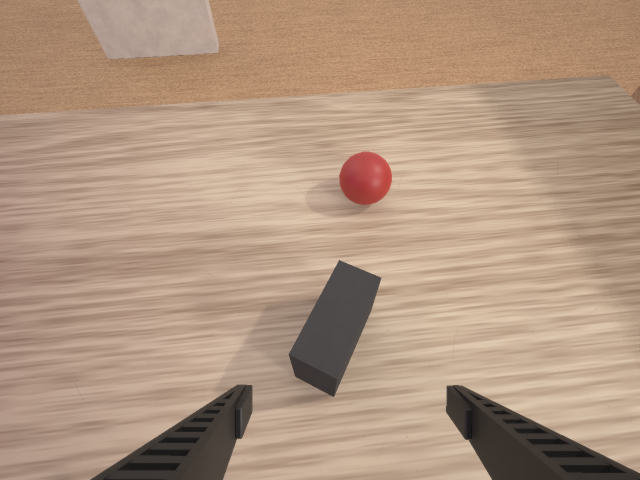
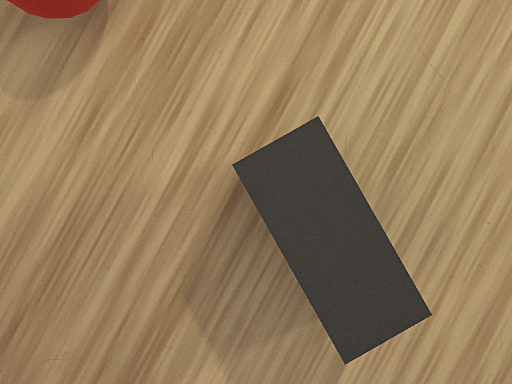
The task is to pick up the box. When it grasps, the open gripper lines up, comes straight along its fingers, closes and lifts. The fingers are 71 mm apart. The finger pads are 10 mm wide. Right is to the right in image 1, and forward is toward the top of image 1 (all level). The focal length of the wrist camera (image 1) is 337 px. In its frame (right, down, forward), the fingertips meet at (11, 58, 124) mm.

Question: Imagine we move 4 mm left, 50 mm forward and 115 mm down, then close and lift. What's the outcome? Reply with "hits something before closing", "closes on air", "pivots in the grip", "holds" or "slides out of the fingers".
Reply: holds

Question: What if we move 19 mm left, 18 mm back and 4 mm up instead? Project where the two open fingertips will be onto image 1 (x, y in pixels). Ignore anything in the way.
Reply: (188, 455) and (404, 456)

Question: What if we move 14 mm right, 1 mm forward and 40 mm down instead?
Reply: (298, 409) and (450, 409)
